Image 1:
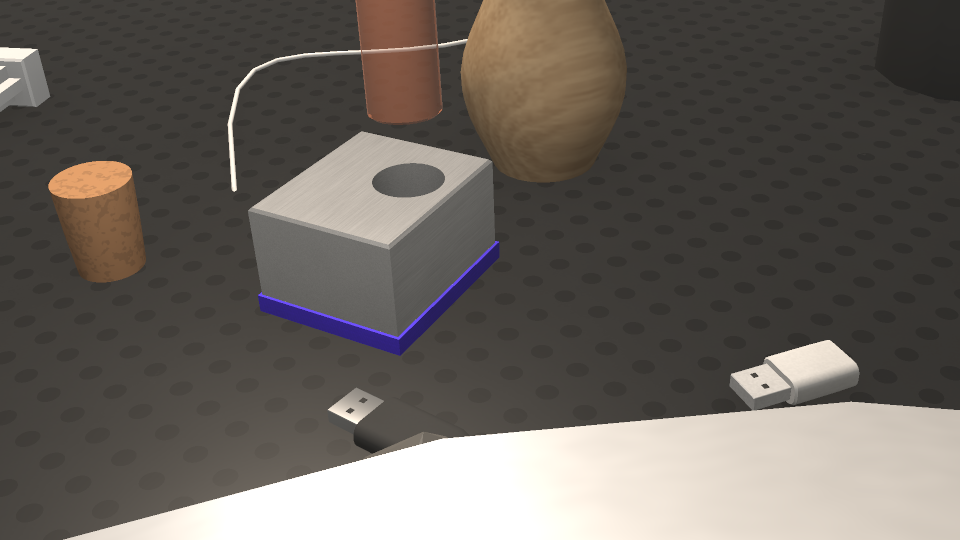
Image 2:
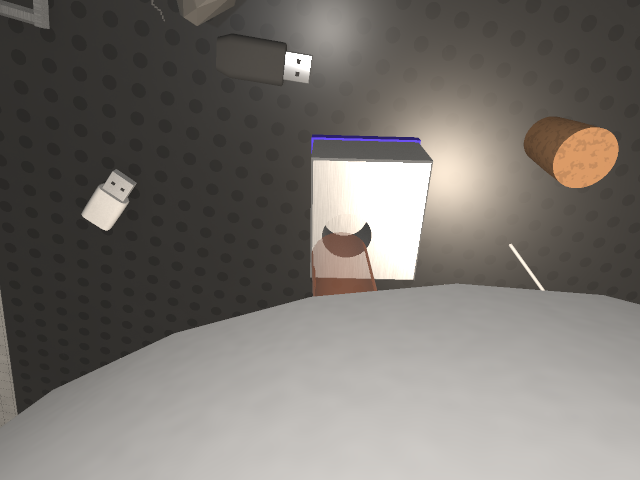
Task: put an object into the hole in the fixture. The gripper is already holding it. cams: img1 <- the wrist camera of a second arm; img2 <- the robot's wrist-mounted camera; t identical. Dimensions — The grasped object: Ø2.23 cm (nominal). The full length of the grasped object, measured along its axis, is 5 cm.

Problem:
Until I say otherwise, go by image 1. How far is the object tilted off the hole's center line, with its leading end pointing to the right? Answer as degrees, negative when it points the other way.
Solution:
0
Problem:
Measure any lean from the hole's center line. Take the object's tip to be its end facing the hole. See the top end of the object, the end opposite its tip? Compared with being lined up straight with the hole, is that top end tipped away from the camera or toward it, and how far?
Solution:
Away from the camera, 6 degrees.
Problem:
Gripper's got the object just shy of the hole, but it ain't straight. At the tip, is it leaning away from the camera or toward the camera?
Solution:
Toward
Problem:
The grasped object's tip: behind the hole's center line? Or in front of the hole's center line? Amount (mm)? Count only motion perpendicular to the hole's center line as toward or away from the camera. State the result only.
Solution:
in front, 6.7 mm
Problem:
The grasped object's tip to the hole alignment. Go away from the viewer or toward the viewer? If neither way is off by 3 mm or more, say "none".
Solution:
away
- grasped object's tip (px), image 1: [405, 113]
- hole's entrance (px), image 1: [408, 179]
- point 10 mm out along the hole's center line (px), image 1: [406, 151]
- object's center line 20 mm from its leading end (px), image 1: [399, 46]
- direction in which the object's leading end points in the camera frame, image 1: [0.05, 0.89, 0.45]
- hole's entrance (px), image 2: [346, 236]
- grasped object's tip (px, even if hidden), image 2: [339, 254]
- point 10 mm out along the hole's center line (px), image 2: [347, 246]
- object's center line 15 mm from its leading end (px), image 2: [342, 278]
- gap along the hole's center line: 25.7 mm
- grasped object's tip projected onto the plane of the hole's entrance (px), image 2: [337, 226]
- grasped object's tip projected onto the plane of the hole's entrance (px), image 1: [411, 189]
